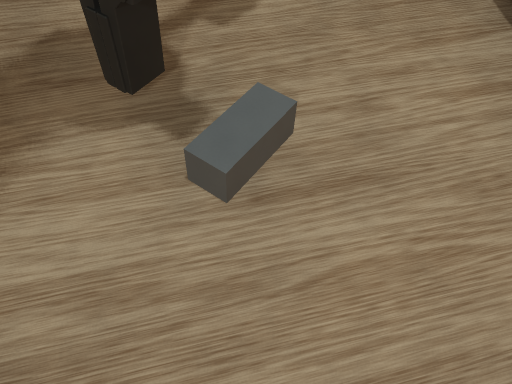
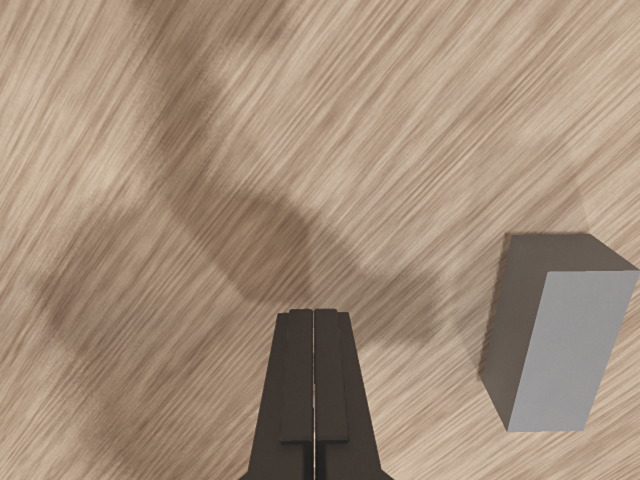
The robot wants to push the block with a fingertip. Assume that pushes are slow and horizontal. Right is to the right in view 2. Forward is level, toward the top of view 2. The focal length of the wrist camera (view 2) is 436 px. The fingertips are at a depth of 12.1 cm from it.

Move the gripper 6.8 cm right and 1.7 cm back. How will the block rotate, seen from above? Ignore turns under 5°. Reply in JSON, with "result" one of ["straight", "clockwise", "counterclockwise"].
{"result": "counterclockwise"}

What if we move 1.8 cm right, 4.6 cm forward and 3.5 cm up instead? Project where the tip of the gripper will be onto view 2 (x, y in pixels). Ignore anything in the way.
(423, 260)

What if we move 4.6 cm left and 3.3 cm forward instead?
(123, 242)
